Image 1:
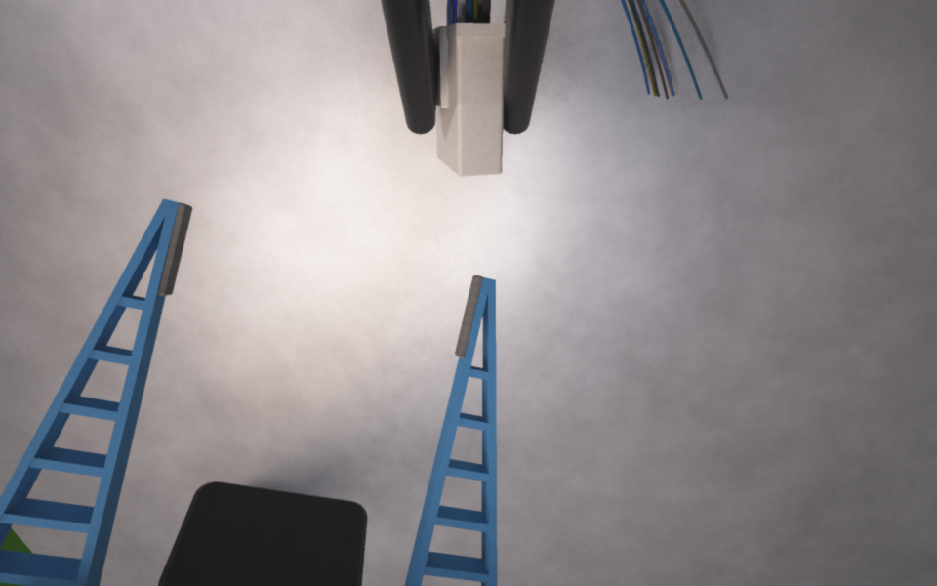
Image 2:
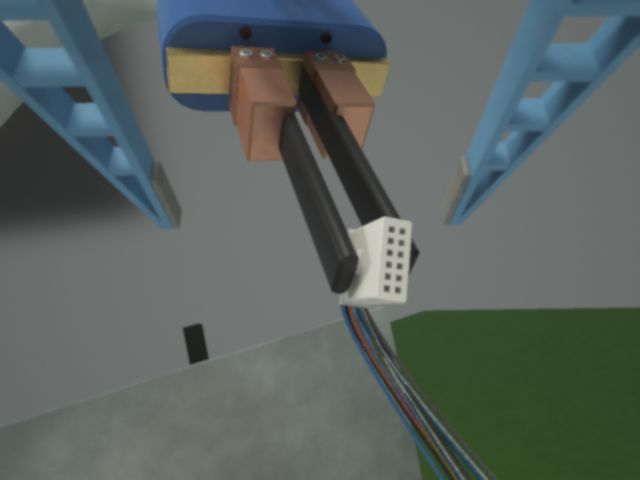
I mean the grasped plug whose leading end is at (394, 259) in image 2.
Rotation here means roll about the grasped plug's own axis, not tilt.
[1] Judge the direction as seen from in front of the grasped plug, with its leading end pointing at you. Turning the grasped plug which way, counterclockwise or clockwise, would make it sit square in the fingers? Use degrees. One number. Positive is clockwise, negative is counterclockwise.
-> -14
